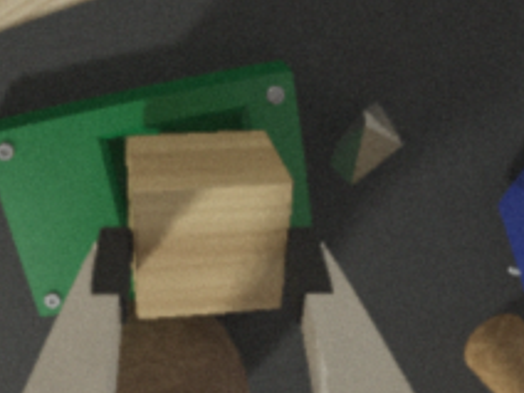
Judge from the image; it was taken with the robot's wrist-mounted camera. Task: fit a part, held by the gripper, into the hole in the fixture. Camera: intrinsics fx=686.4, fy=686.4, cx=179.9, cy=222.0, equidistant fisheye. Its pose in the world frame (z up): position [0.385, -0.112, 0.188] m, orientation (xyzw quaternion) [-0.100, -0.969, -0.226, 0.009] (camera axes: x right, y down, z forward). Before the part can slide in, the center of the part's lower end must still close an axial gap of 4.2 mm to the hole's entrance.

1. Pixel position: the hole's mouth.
(186, 189)

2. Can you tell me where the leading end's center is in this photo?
(195, 193)

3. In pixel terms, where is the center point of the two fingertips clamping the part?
(208, 240)

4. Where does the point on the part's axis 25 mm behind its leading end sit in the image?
(209, 243)

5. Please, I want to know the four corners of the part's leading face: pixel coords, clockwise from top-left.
(126, 136), (264, 130), (256, 245), (131, 253)

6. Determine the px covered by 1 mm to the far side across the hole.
3.3

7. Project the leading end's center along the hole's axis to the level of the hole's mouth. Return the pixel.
(194, 187)

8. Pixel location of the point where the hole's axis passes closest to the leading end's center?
(187, 195)

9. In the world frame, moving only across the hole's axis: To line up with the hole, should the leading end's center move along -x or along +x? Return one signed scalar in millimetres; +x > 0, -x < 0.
2.1

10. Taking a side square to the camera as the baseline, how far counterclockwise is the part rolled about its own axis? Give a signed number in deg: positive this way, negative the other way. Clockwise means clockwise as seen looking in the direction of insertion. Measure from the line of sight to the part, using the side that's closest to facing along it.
-15

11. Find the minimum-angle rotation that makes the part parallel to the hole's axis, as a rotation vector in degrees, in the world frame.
[6, 2, 0]

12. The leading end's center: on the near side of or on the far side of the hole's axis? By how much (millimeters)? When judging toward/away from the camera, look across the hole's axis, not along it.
0.0 mm

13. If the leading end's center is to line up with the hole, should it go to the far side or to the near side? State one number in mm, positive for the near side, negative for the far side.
0.0

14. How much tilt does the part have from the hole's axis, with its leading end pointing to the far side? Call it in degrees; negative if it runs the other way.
-6

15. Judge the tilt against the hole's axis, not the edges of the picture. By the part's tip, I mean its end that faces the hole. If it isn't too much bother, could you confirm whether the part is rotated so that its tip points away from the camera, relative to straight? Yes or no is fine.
No

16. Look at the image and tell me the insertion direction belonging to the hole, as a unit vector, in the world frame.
[0.00, 0.00, -1.00]

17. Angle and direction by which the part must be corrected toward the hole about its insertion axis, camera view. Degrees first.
11° counterclockwise

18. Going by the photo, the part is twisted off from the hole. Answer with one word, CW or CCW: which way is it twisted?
CW

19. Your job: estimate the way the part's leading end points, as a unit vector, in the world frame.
[0.04, -0.10, -0.99]

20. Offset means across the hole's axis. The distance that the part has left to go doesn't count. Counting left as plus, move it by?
2.1 mm

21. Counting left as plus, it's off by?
-2.1 mm

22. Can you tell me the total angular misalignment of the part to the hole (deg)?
6°
